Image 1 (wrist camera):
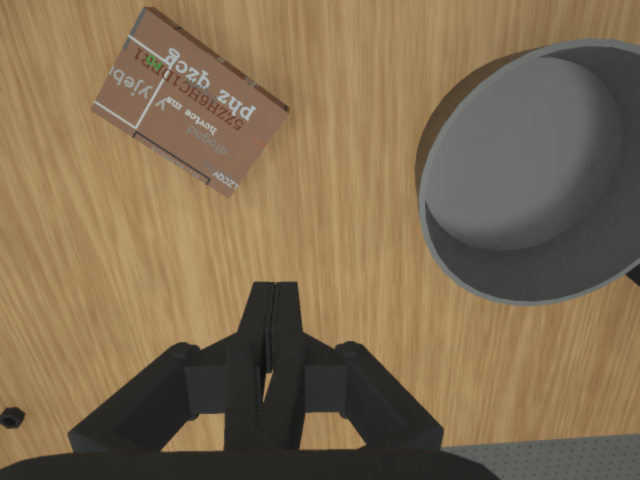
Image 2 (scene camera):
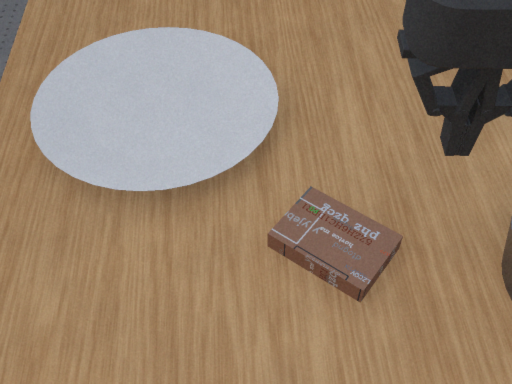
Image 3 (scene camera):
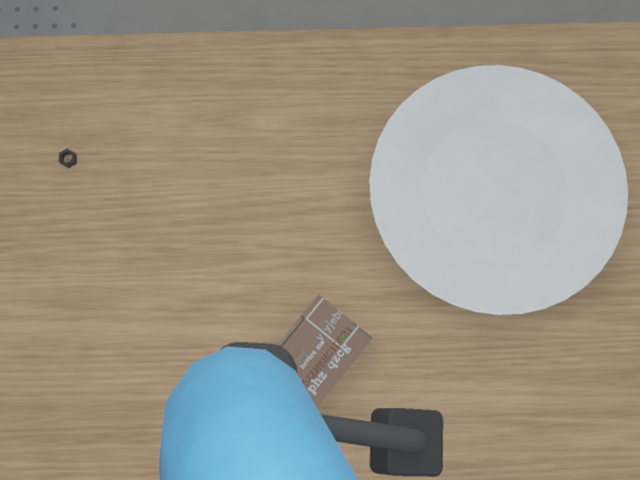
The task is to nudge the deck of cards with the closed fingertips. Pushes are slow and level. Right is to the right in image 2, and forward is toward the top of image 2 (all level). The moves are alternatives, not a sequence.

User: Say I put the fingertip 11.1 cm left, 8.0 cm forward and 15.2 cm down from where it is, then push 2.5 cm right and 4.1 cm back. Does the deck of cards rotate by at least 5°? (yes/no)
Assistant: yes

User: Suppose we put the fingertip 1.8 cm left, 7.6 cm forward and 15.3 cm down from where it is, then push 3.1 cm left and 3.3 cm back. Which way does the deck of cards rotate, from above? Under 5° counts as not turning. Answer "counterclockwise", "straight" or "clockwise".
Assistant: straight

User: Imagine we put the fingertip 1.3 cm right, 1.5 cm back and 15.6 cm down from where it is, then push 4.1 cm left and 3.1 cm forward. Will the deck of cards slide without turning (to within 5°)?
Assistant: Yes

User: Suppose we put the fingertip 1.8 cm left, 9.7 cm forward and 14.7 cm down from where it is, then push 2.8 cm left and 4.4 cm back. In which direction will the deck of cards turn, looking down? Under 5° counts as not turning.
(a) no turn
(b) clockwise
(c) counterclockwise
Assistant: a

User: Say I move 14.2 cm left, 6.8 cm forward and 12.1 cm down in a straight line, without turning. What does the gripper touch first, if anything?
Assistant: Nothing

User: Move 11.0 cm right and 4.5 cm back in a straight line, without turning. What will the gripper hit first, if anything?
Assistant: Nothing
